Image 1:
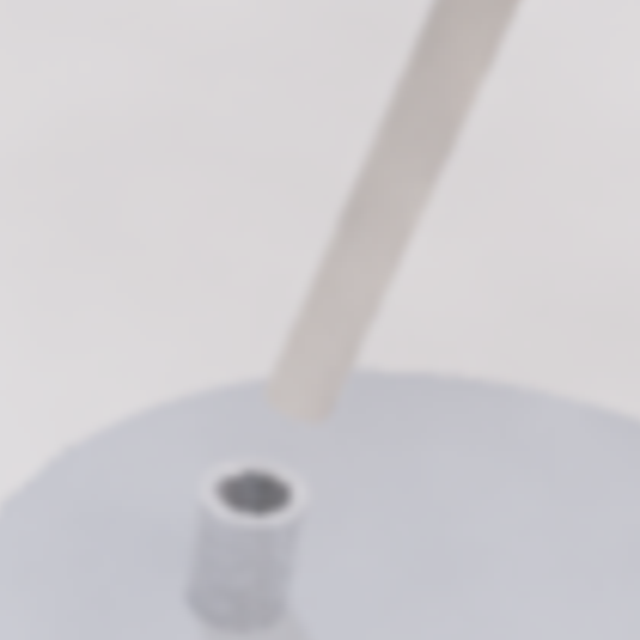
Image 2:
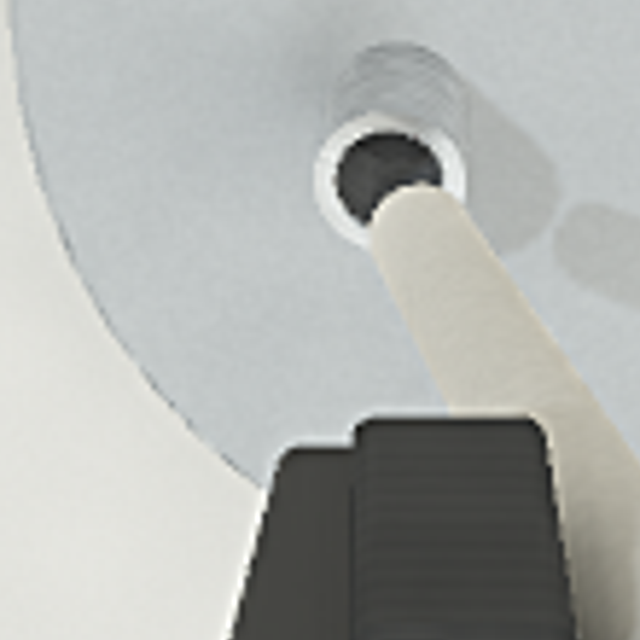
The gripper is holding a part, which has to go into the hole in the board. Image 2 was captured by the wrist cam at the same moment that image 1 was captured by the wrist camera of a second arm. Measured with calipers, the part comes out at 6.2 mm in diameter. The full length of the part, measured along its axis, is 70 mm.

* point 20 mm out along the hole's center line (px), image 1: (283, 297)
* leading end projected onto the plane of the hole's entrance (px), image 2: (424, 169)
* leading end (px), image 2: (418, 234)
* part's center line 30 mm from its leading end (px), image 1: (444, 73)
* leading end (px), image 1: (296, 402)
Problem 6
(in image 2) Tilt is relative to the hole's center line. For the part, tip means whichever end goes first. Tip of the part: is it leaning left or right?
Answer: Left.
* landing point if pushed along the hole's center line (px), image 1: (281, 495)
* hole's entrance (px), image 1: (253, 491)
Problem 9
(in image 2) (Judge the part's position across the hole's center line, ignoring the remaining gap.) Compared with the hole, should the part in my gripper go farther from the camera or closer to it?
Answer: It should go farther from the camera.
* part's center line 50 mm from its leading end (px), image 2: (590, 523)
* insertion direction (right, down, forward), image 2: [0.12, -0.46, 0.88]
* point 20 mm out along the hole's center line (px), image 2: (371, 322)
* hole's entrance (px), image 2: (389, 182)
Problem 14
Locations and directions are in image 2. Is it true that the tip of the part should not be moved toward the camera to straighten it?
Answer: No
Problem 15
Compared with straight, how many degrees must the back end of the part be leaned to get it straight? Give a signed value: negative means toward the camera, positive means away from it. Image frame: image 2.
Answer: +12°
